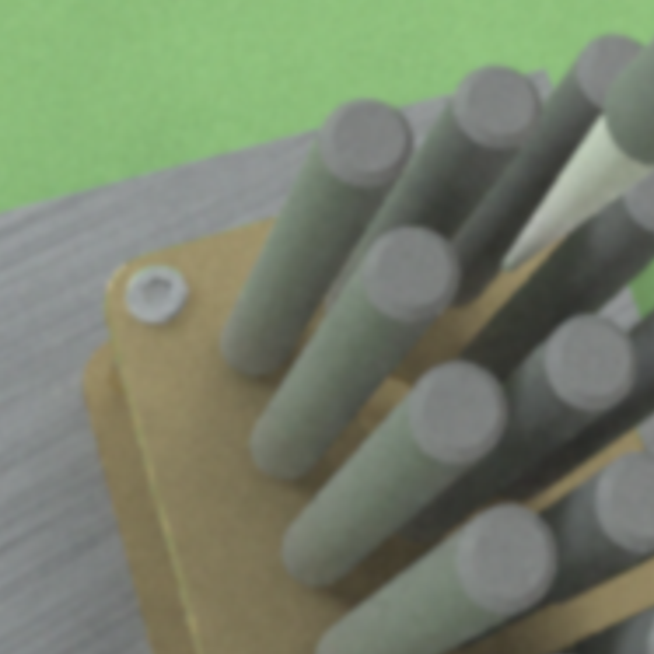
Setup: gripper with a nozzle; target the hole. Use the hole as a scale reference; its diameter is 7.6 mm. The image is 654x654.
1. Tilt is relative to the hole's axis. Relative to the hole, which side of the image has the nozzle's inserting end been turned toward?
Left

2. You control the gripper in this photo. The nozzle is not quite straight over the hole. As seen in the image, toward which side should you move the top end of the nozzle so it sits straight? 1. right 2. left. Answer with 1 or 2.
2
